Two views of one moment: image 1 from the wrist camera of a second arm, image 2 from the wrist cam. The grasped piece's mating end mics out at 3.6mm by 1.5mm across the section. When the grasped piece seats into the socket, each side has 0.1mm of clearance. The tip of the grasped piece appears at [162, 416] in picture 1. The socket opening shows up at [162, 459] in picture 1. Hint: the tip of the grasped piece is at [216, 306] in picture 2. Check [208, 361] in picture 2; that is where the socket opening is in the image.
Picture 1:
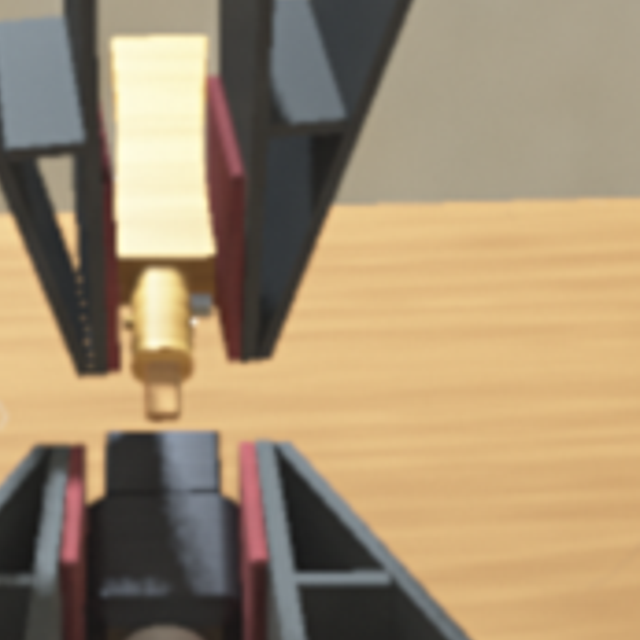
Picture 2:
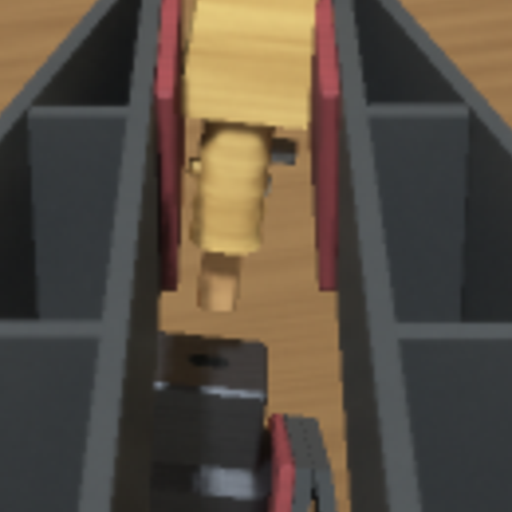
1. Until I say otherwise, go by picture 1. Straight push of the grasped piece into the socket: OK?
Yes. It's lined up and straight, so slide it straight in.
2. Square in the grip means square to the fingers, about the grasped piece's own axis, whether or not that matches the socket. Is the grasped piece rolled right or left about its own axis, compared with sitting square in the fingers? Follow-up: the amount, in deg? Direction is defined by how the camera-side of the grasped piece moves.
Can't tell exactly from this view: probably between 23.0 degrees left and 11.0 degrees right. I'd look again from closer, or from another side.
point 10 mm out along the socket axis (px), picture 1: [161, 387]
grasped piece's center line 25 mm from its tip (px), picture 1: [161, 253]
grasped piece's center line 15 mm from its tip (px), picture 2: [234, 159]
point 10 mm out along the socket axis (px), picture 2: [220, 266]
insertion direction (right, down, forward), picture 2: [-0.09, 0.90, 0.43]
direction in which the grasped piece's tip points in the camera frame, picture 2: [-0.09, 0.90, 0.43]
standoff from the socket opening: 5.9 mm
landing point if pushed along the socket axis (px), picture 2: [209, 361]
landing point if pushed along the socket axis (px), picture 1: [163, 459]
